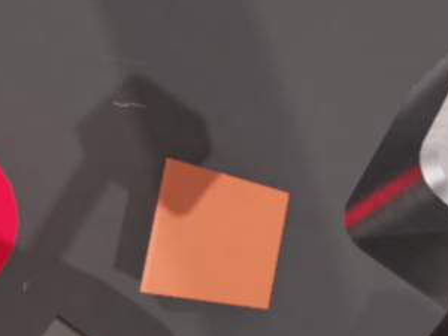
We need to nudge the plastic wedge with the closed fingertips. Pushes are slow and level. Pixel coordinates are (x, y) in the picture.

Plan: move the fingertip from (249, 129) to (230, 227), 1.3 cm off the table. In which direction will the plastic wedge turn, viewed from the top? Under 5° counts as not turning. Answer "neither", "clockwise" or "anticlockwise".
clockwise
